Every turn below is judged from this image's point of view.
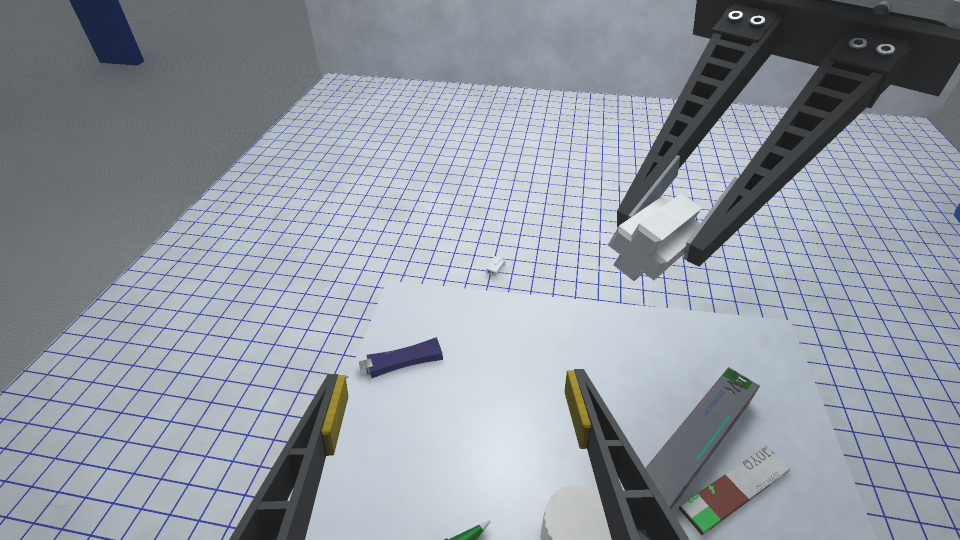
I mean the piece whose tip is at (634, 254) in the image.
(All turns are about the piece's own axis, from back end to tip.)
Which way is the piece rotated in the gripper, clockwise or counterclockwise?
clockwise
